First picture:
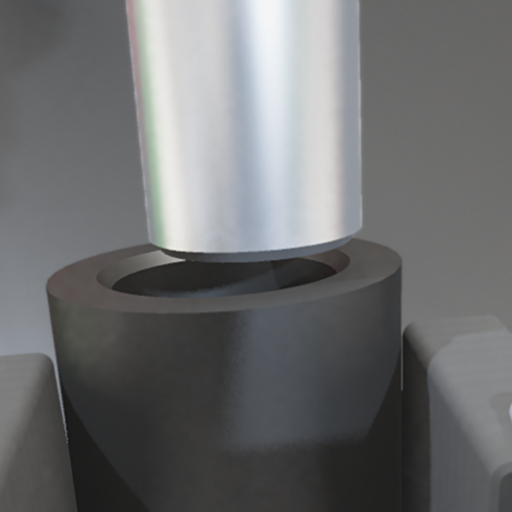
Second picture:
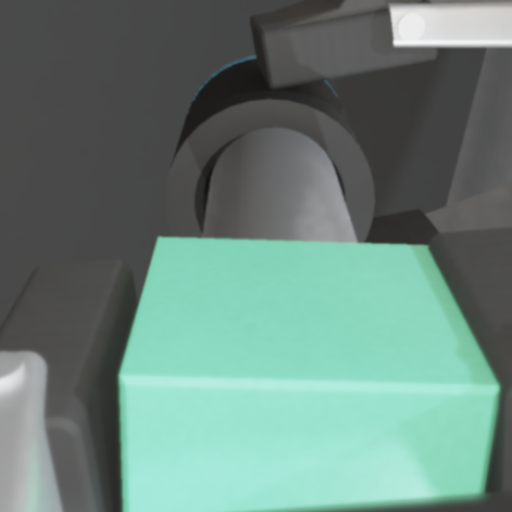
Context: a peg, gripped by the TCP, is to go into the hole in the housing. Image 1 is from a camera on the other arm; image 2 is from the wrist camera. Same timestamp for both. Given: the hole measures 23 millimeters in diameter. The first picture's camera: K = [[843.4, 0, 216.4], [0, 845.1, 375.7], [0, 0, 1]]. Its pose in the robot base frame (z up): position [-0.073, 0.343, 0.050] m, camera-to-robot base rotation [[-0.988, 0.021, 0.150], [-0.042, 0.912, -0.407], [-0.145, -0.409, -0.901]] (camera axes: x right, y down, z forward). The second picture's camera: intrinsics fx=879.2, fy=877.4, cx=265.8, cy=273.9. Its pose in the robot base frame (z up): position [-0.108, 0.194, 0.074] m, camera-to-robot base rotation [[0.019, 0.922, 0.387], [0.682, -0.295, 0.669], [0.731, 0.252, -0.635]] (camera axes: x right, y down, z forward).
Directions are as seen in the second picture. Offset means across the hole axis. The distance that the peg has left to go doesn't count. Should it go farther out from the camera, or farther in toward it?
Farther out from the camera, 3.5 mm.

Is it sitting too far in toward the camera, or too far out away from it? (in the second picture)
Too far in toward the camera

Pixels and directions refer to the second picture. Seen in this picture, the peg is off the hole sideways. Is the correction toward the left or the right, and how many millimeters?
Toward the left, 0.8 mm

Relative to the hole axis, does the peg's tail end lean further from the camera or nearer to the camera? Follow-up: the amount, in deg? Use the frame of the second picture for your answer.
0.0 degrees

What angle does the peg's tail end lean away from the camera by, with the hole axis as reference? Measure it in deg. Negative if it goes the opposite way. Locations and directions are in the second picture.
0.0

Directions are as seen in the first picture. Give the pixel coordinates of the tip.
(255, 242)

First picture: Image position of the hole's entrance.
(222, 265)

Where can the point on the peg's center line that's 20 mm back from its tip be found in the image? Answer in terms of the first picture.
(243, 25)

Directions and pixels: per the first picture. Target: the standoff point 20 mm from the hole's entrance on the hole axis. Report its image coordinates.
(208, 55)

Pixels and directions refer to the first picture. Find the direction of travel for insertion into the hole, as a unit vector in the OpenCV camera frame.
[0.07, 0.94, 0.33]

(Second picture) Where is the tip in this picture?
(273, 188)

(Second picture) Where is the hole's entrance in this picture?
(270, 203)

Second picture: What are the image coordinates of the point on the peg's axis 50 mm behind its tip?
(284, 318)

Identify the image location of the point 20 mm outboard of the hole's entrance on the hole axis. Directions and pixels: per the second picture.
(272, 245)

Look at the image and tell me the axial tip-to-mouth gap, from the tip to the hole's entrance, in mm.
2.4 mm

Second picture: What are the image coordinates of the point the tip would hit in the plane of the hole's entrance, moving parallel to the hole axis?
(273, 184)

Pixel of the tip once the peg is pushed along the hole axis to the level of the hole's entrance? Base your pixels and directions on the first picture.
(256, 265)

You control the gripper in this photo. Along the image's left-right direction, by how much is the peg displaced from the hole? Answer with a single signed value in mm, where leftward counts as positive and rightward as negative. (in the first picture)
-3.4 mm
